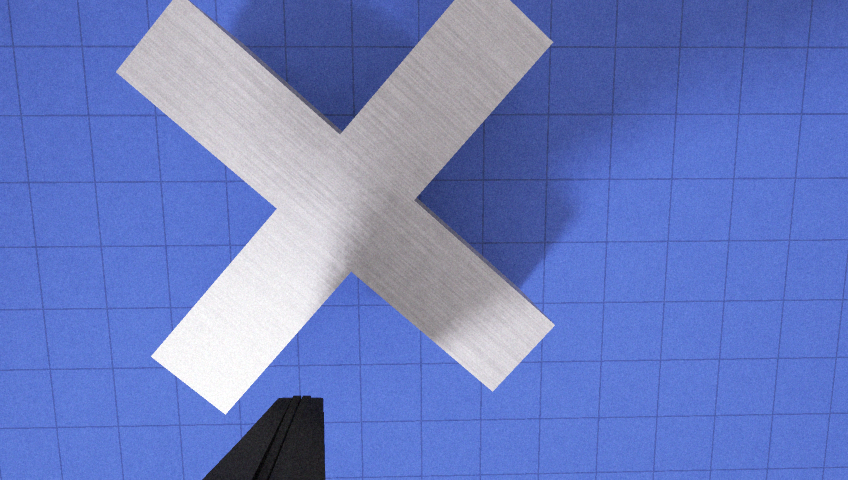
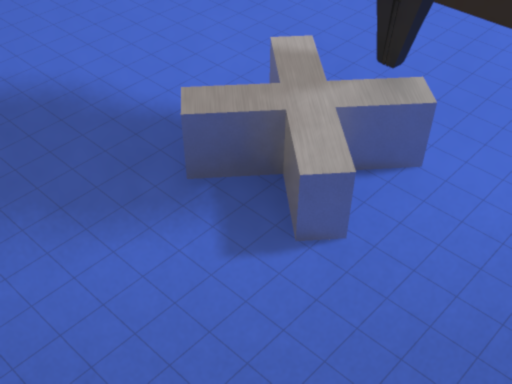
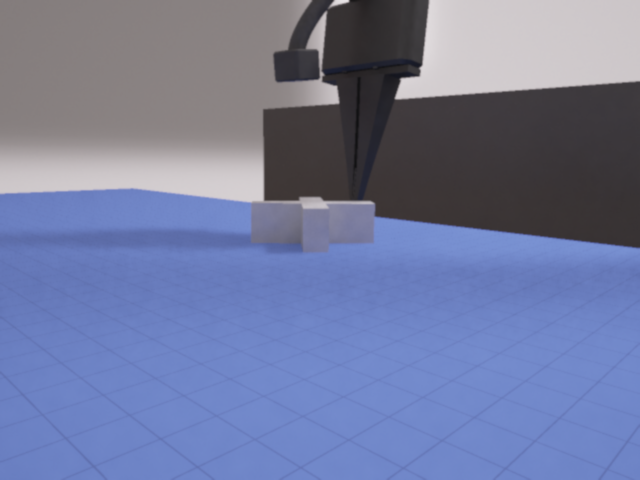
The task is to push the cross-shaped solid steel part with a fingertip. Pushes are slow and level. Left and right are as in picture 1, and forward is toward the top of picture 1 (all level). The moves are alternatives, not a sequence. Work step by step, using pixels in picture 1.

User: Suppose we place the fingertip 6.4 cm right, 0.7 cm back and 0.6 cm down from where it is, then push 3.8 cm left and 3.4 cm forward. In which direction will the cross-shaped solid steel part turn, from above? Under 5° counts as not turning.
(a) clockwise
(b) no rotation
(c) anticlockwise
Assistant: Center of mass: [355, 200]
Path: [595, 420] to [428, 272]
The line of the push goes through the center of mass.
That leaves almost no lever to turn it.
Answer: b

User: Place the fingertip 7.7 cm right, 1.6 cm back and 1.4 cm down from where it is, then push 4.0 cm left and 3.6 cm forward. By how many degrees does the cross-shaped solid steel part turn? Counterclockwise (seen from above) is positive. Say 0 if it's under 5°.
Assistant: Center of mass: [355, 200]
Path: [632, 438] to [471, 298]
Looking along the push, its line passes 0.1 cm right of the center of mass.
That leaves almost no lever to turn it.
Answer: 0
